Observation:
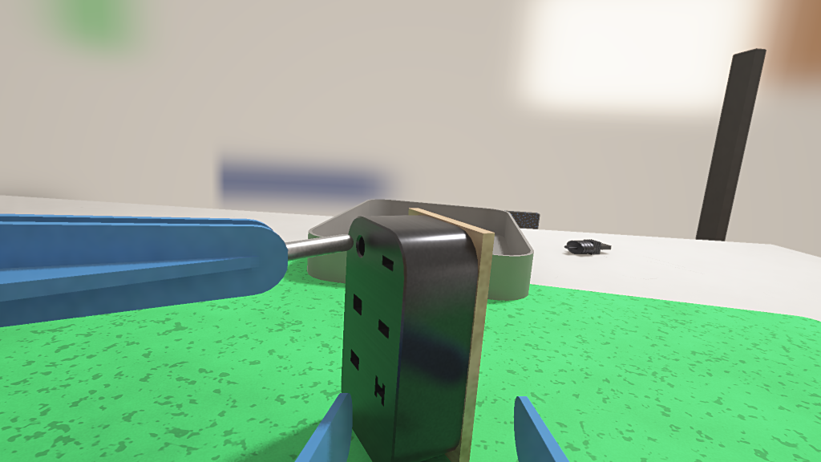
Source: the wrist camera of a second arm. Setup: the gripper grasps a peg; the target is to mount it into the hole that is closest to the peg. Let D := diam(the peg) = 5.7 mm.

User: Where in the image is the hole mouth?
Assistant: [360, 246]
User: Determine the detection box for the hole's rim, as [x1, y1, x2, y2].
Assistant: [356, 236, 364, 255]
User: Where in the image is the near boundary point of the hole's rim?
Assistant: [364, 246]
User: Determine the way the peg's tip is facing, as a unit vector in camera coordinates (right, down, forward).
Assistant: [0.68, -0.11, 0.72]
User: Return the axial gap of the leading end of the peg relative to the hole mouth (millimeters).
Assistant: 2.6
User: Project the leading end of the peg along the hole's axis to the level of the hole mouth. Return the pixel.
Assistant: [358, 241]
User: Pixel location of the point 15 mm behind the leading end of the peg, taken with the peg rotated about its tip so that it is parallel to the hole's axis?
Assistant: [307, 243]
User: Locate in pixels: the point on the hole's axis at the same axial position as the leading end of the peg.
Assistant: [353, 246]
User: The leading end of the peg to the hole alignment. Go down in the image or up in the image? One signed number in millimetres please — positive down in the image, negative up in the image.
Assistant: 1.8
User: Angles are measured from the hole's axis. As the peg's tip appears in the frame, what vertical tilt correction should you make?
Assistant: Tip tilted down
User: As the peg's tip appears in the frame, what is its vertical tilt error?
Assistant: Tip tilted up
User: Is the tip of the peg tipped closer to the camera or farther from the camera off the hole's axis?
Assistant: Farther
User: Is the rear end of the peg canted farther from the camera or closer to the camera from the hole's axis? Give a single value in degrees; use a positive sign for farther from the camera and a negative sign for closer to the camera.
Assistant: -17
